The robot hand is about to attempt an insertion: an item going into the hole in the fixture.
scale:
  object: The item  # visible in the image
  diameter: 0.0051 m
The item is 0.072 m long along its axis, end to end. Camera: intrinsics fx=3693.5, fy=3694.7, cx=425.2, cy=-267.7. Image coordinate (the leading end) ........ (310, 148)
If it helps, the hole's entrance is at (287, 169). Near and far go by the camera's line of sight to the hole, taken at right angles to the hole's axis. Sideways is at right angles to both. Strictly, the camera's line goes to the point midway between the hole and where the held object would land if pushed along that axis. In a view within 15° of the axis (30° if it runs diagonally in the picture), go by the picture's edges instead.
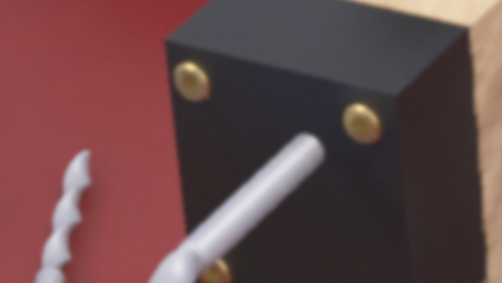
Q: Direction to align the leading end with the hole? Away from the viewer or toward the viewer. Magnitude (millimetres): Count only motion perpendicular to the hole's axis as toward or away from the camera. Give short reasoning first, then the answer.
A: Leading end at (310, 148), hole at (287, 169)
Gap along the axis ≈ 5.5 mm
Pushed straight in, it lands at (330, 130)
Its miss has a component of 57.5 px toward the viewer
Scale that way ≈ 4.7 px/mm
Offset = 57.5 / 4.7 = 12.2 mm
So: 12.2 mm away
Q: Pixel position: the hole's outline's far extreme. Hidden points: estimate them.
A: (277, 178)
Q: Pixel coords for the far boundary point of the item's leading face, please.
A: (303, 155)
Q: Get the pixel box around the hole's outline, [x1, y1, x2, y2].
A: [270, 151, 304, 186]
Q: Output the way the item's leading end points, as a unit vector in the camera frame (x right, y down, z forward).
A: [0.50, -0.40, 0.77]
